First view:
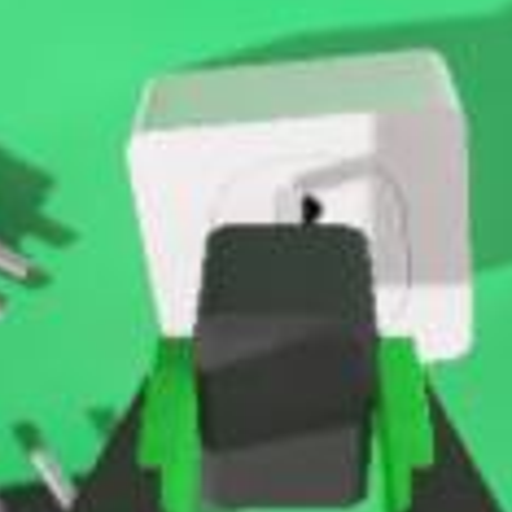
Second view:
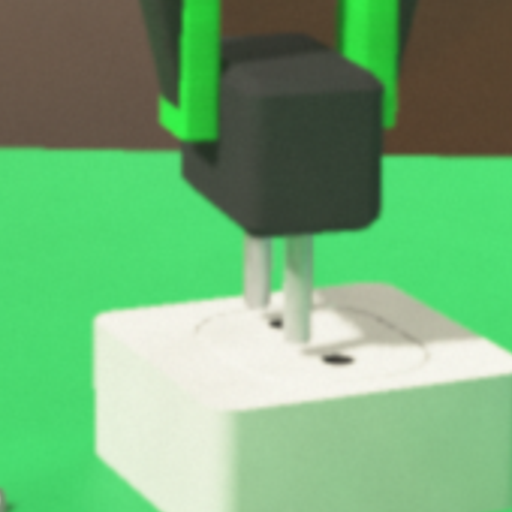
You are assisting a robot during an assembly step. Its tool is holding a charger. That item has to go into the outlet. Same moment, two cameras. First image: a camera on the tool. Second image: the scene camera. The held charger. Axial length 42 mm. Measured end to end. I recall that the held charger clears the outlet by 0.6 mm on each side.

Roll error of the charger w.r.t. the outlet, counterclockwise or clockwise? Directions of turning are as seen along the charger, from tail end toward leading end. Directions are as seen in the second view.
Clockwise
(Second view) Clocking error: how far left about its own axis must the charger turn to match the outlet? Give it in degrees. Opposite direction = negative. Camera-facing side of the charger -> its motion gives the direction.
-5.9
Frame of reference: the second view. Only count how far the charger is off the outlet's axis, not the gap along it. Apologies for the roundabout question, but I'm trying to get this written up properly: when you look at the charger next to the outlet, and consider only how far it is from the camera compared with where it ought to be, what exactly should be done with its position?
Move it closer to the camera
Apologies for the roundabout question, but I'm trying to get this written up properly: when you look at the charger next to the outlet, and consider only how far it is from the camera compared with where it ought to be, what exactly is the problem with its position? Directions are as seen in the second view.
It's too far from the camera
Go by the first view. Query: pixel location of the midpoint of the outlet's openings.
(312, 258)
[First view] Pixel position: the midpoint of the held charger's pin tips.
(286, 246)
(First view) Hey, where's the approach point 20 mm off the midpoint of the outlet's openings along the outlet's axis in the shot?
(316, 334)
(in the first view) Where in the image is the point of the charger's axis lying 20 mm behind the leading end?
(286, 323)
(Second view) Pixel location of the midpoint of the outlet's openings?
(311, 342)
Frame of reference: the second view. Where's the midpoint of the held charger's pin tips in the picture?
(277, 323)
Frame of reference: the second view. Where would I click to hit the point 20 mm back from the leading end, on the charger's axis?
(278, 199)
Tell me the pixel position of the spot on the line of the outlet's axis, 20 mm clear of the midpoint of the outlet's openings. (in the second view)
(313, 217)
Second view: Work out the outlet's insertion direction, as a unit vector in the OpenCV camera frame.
[-0.02, 0.96, 0.28]
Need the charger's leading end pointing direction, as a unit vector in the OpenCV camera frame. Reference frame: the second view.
[-0.02, 0.96, 0.29]
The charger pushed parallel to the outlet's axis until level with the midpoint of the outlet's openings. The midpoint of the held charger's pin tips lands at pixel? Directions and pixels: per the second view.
(276, 337)
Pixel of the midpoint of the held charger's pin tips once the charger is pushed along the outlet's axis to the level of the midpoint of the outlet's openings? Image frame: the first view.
(286, 239)
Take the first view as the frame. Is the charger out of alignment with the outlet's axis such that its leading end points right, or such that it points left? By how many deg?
0.2 deg right
